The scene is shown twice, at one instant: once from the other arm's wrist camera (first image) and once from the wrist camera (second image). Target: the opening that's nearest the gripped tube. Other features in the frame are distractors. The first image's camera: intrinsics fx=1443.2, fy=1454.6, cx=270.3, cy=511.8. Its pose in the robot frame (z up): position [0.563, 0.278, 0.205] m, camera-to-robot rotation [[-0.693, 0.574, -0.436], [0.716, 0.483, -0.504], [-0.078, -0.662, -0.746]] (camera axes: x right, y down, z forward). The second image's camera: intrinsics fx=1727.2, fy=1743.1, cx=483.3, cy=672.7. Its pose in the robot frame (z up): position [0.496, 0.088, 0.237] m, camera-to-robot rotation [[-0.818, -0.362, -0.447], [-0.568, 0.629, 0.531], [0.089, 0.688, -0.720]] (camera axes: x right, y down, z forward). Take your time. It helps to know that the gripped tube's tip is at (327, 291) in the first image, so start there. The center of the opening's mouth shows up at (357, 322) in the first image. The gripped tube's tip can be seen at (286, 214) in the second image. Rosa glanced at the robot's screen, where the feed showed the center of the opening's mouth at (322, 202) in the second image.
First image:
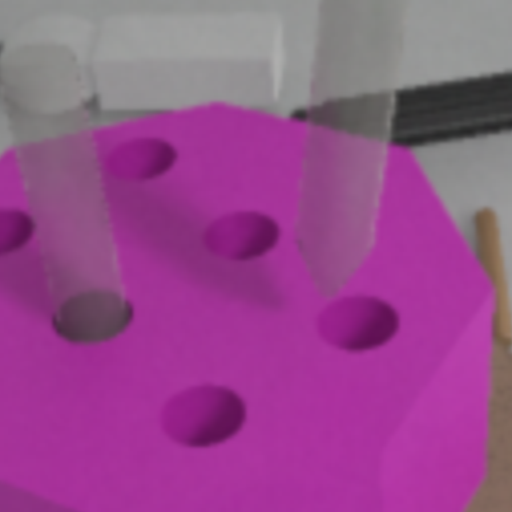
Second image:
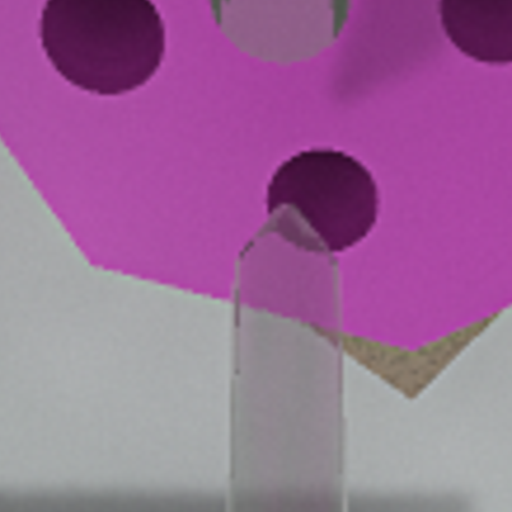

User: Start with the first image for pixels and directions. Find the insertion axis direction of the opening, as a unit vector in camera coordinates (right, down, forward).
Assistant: [0.08, 0.66, 0.75]
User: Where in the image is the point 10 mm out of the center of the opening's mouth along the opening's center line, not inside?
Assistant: (355, 269)
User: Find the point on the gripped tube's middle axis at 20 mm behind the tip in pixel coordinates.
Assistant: (341, 177)
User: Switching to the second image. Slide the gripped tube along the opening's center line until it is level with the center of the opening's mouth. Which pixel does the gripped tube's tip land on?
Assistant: (286, 173)
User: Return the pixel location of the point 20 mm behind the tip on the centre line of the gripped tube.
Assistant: (287, 344)
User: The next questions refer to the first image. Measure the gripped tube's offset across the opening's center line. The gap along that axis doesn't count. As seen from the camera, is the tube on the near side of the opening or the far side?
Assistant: near
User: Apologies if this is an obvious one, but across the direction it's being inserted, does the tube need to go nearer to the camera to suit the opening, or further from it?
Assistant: further
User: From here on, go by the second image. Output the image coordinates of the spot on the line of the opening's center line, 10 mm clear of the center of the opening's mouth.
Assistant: (325, 249)
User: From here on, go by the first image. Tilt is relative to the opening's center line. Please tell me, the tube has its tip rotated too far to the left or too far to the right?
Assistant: Too far to the left.
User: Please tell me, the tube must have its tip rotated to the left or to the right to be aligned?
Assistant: To the right.
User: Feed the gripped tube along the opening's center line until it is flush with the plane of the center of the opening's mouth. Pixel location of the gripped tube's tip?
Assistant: (330, 338)
